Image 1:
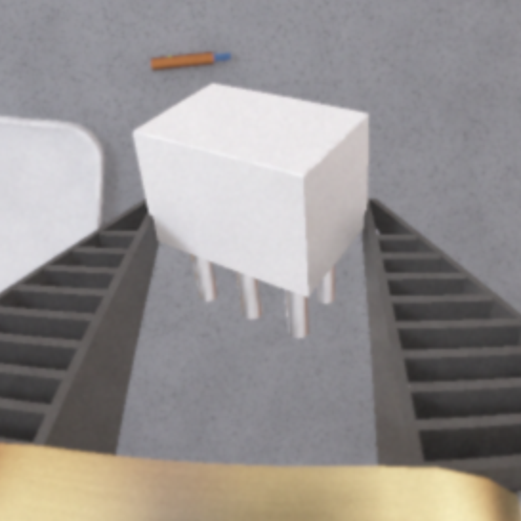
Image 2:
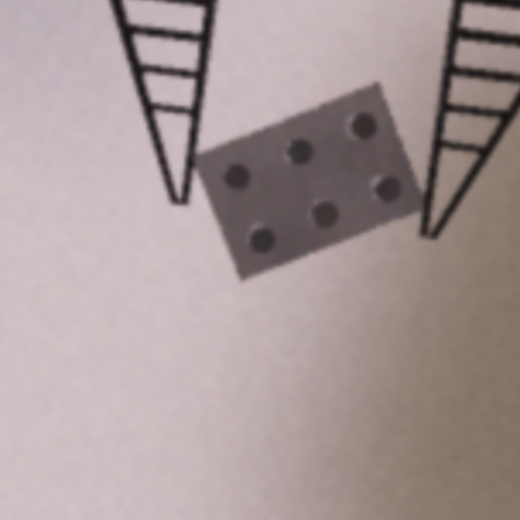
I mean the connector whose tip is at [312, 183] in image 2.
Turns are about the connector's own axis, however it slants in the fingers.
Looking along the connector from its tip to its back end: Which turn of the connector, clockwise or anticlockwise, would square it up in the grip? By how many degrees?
29° clockwise

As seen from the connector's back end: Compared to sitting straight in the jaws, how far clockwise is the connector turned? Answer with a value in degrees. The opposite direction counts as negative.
29

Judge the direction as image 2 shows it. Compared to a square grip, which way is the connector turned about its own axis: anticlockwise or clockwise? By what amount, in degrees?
29° anticlockwise

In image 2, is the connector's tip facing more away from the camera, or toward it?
Toward

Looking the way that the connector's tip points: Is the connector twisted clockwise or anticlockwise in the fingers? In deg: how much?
29° clockwise
